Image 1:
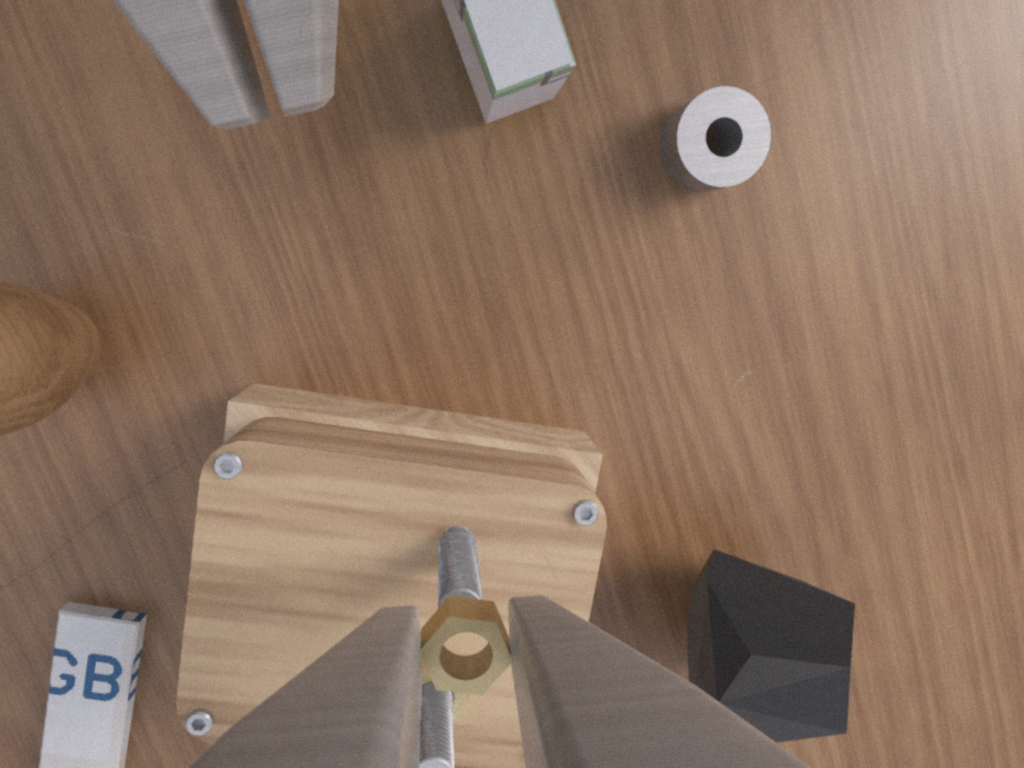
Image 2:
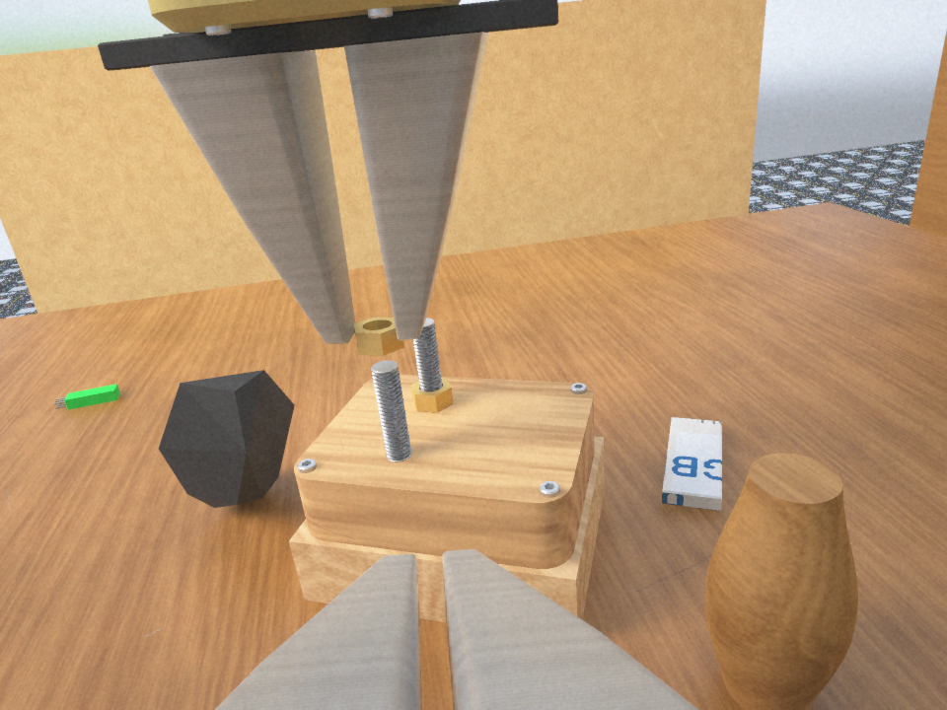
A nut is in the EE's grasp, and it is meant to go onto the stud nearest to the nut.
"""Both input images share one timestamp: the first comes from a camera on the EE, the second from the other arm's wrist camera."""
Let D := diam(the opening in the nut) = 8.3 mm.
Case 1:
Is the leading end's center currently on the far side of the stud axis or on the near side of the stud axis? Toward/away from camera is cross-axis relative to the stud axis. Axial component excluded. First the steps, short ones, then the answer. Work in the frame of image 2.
Image 2: leading end at (380, 347), stud at (384, 365)
Image 1: leading end at (465, 632), stud at (460, 610)
Let g be the gap along the axis, d the offset away from image 2's camera, and s the offset to the right in image 2
s ≈ -0.3 mm
In image 2 it looks 5.4 mm out along the axis: 0.91 g + 0.42 d = 5.4
In image 1 it looks 3.6 mm out along the axis: 0.45 g + 0.86 d + 0.24 s = 3.6
Solving: g = 5.2 mm, d = 1.5 mm
=> Far side

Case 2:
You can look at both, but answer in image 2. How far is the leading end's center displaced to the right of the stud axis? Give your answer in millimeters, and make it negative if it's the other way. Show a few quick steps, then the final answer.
Leading end at (380, 347), stud at (384, 365)
Gap along the axis ≈ 5.3 mm
Pushed straight on, it lands at (383, 364)
Its miss has a component of 1.0 px left
Scale that way ≈ 3.5 px/mm
Offset = 1.0 / 3.5 = 0.3 mm
=> -0.3

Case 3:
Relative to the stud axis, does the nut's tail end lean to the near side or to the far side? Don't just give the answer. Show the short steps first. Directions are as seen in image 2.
If it were straight, the nut would be seen about 67° from end-on
It's seen about 69° from end-on
Its tail end leans 69 - 67 = 2° to the far side, so its leading end points to the near side
=> Far side

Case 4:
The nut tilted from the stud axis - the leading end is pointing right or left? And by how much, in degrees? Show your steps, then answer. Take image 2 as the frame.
Leading end at (380, 347)
10 mm back along its center line: (375, 314)
If it were straight, that would be at (375, 314)
The difference has a component of 1.0 px right
At about 3.61 px/mm, that's 1.0 / 3.61 = 0.3 mm
Its tail end leans asin(0.3 / 10) = 2° that way, so its leading end points left
=> 2° left
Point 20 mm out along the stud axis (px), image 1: (463, 675)
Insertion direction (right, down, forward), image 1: [-0.09, -0.17, 0.98]
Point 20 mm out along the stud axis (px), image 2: (373, 300)
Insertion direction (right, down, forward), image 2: [0.09, 0.90, 0.42]
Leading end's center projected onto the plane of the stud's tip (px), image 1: (464, 617)

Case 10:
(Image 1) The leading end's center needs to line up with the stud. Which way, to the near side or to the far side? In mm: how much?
1.3 mm to the near side

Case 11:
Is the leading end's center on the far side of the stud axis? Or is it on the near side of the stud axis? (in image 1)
Far side
